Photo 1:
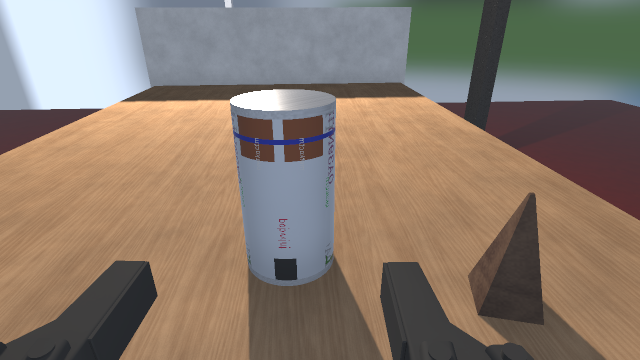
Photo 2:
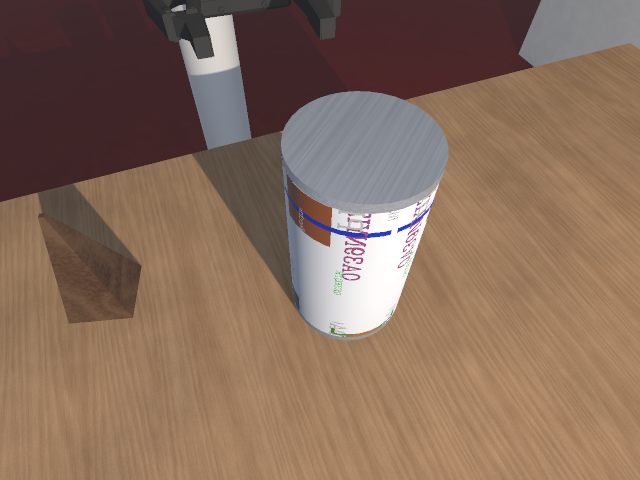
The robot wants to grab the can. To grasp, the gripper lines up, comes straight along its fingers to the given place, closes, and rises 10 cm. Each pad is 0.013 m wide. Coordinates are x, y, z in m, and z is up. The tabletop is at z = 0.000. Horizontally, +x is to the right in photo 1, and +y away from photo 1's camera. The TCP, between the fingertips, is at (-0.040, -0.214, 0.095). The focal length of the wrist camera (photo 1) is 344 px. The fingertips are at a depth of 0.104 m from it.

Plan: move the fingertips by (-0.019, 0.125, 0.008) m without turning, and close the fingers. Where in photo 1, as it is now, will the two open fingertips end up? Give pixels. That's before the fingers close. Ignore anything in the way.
(208, 133) and (318, 133)

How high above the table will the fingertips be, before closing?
0.102 m

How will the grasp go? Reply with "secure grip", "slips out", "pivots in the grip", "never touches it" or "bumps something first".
bumps something first

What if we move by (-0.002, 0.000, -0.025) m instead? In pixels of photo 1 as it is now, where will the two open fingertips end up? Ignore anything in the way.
(163, 336) and (370, 338)

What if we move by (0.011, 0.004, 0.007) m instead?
(191, 252) and (417, 253)

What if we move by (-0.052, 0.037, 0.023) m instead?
(46, 164) and (230, 164)

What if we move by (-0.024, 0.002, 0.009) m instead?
(70, 251) and (301, 252)
